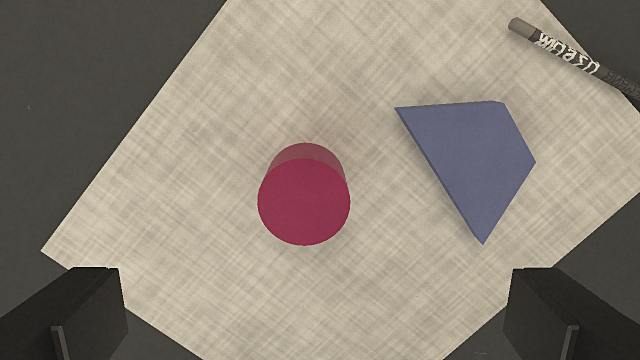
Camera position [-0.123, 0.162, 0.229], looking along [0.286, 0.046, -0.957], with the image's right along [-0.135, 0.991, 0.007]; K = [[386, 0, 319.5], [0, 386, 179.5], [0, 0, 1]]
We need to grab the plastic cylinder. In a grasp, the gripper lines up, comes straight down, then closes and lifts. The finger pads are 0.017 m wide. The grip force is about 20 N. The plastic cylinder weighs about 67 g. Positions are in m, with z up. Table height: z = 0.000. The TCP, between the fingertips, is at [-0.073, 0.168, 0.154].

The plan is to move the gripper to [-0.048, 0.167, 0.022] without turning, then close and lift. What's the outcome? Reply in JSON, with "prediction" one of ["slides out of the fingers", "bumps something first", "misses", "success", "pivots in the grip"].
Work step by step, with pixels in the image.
Open fingertips: [232, 201] and [383, 202]
Their height above the table: 0.022 m
Way in: clear.
The fingers overlap it by 0.018 m from their tips.
Width at the pads: 0.048 m
Once gripped, the pads press on it head-on.
Weight: about 67 g
Center of mass: [304, 191], 0.005 m horizontally from the middle of where it's gripped
The pads can hold that.
Answer: {"prediction": "success"}

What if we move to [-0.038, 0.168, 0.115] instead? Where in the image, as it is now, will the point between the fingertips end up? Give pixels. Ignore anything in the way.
[303, 319]

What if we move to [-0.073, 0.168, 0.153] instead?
[316, 296]

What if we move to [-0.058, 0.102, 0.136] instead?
[68, 277]
